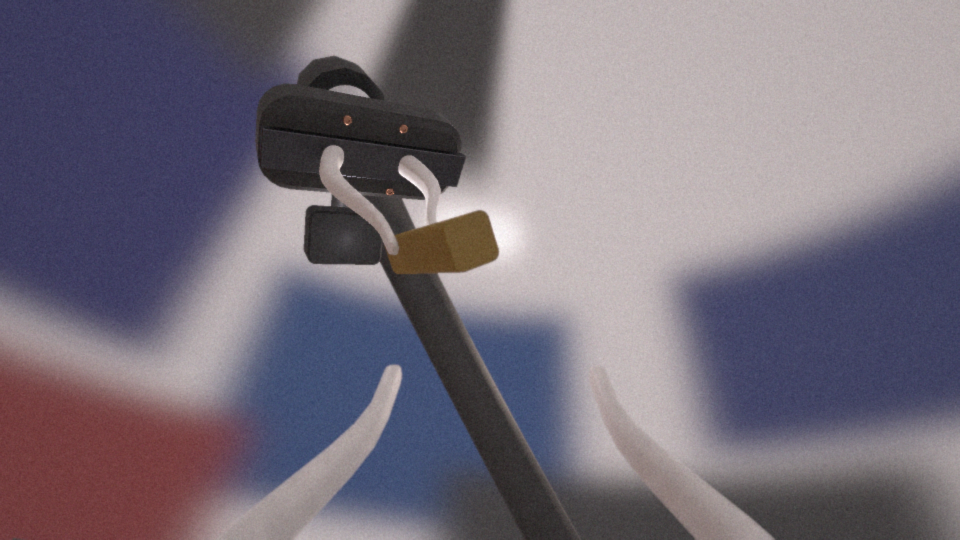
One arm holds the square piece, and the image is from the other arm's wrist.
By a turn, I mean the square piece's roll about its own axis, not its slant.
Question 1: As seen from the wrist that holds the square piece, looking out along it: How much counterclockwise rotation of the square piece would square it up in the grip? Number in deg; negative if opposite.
18.9
